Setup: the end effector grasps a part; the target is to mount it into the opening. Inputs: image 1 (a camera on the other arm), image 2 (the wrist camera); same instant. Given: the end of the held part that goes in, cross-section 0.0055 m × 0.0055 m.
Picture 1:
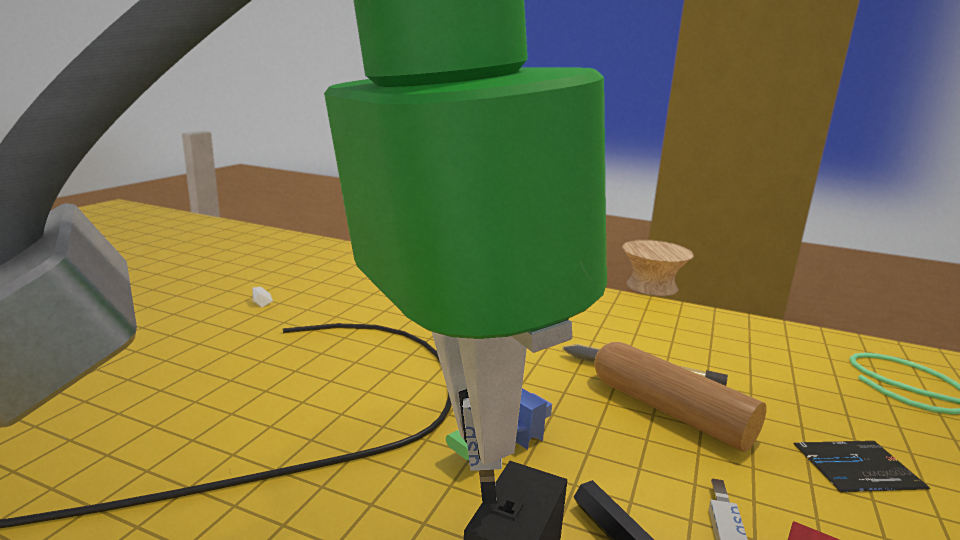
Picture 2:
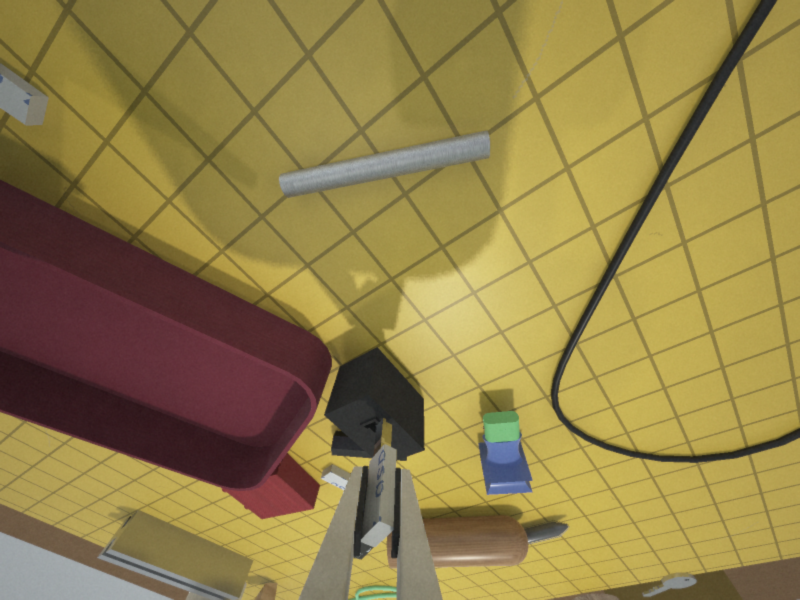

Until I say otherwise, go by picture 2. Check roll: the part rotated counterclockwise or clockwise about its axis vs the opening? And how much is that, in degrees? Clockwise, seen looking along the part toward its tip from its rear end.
counterclockwise, 23 degrees
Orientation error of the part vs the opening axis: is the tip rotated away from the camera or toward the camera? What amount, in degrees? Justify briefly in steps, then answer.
Tip at (385, 423)
30 mm back along its center line: (380, 490)
If it were straight, that would be at (376, 497)
The difference has a component of 6.4 px toward the camera
At about 1.52 px/mm, that's 6.4 / 1.52 = 4.2 mm
Its rear end leans asin(4.2 / 30) = 8° that way, so its tip points away from the camera
So: away, 8 degrees
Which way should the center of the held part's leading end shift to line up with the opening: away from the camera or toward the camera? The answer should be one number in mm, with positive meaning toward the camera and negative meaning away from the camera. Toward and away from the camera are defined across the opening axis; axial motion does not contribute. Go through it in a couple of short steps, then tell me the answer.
Picture 2: tip at (385, 423), opening at (373, 427)
Picture 1: tip at (489, 498), opening at (508, 506)
Let g be the gap along the axis, d the offset away from picture 2's camera, and s the offset to the right in picture 2
s ≈ 5.0 mm
In picture 2 it looks -2.1 mm out along the axis: 0.81 g + 0.58 d - 0.01 s = -2.1
In picture 1 it looks -7.1 mm across the axis (right is positive): 0.87 d - 0.5 s = -7.1
Solving: g = 1.3 mm, d = -5.3 mm
So: -5.3
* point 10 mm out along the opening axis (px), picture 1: (509, 484)
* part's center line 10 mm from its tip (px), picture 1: (487, 477)
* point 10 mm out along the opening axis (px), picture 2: (370, 448)
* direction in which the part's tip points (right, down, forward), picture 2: [0.00, -0.37, 0.93]
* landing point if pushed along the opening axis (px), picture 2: (385, 421)
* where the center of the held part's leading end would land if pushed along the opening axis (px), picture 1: (489, 501)
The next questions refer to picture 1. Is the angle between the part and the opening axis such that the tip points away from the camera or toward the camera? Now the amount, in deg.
away, 3 degrees
